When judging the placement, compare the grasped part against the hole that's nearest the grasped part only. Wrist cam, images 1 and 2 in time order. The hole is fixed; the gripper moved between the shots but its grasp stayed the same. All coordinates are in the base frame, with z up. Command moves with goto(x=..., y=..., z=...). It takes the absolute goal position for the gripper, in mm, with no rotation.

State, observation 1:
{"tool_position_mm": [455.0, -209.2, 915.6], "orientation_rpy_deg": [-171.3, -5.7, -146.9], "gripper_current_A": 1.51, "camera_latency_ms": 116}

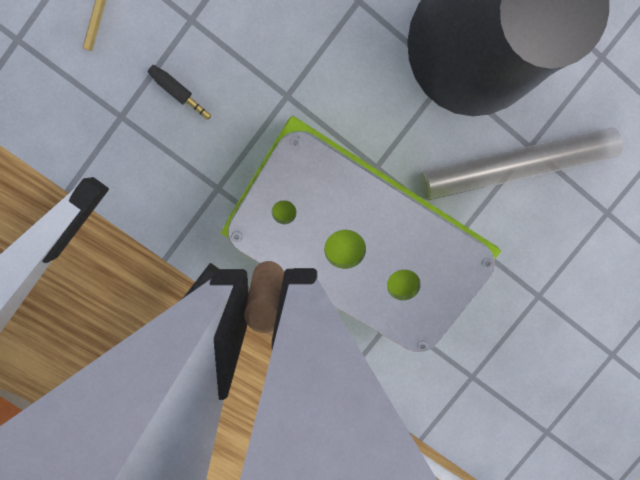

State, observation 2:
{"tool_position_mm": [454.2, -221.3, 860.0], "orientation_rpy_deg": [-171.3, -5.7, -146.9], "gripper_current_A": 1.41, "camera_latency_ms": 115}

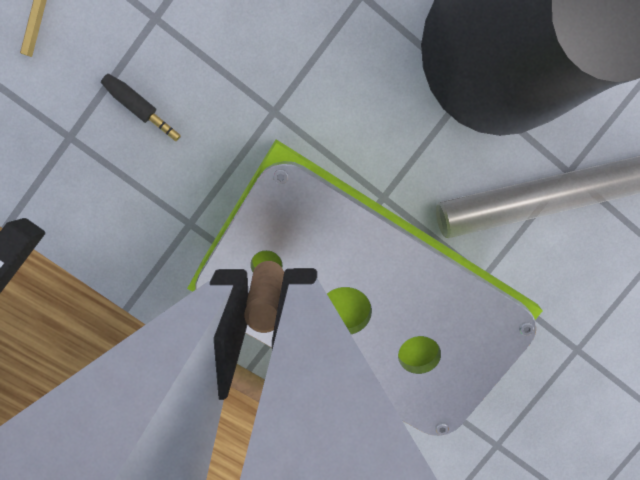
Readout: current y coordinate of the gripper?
-221.3
